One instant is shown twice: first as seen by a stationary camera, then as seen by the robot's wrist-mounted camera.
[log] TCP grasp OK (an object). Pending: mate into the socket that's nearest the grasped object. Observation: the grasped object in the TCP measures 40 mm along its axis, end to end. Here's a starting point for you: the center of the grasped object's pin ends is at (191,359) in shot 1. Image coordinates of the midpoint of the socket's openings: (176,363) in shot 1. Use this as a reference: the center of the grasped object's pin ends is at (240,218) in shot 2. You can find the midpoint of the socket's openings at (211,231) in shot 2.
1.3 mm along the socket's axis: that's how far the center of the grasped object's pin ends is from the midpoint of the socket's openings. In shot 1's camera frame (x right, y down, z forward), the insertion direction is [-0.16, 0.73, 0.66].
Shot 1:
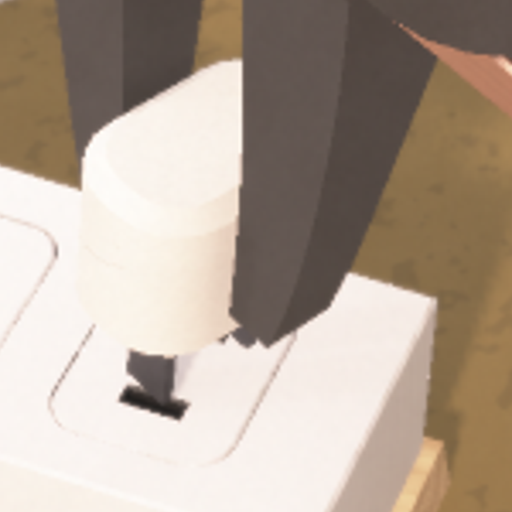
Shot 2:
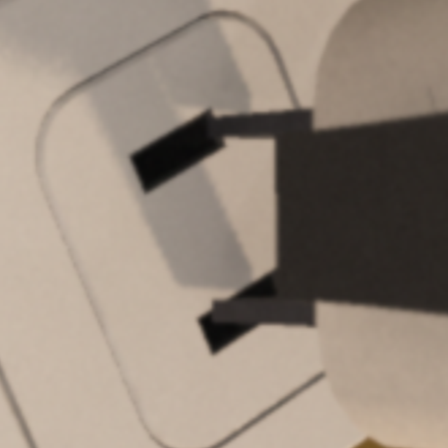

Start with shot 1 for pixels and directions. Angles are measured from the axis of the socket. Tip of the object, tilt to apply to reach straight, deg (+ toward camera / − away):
2.7°
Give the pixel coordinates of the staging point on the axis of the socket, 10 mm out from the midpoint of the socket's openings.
(177,306)
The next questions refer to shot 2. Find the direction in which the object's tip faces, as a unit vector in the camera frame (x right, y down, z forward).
[-0.50, 0.02, 0.87]
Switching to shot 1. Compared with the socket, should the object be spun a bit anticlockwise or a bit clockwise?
anticlockwise
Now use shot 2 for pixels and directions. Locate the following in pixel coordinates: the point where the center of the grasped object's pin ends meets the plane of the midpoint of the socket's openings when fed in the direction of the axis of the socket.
(229,218)
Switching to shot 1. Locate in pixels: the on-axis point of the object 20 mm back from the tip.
(203,249)
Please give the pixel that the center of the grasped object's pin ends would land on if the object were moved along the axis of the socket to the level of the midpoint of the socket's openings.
(191,367)
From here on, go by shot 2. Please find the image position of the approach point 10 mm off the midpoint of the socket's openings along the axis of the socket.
(303,232)
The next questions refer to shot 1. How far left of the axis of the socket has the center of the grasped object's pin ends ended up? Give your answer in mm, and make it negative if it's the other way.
-1.7
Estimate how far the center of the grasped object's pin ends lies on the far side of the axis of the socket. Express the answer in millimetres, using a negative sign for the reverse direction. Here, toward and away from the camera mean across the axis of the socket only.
-0.6
